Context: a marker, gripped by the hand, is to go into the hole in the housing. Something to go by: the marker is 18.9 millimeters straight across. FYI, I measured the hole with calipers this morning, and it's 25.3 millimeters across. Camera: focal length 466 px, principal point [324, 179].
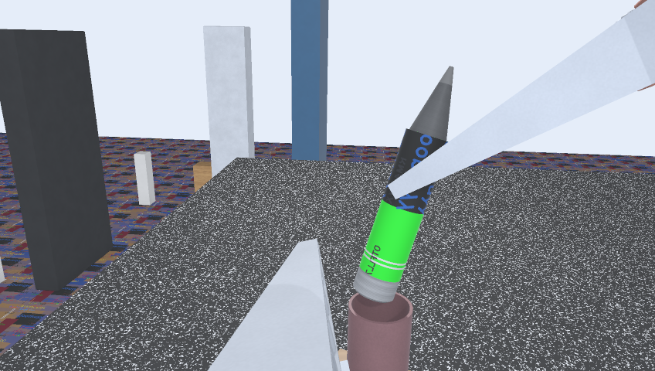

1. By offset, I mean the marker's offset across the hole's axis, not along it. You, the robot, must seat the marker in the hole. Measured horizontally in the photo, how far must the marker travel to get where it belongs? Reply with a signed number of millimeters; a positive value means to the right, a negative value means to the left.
+3.8 mm

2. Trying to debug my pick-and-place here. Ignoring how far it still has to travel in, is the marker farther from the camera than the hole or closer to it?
Farther

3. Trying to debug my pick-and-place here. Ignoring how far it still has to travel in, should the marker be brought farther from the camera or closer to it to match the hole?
Closer

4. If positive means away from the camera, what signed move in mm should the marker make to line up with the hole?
-4.8 mm

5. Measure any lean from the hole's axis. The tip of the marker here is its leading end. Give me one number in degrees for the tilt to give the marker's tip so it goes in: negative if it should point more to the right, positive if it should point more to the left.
-16°

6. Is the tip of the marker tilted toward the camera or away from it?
toward
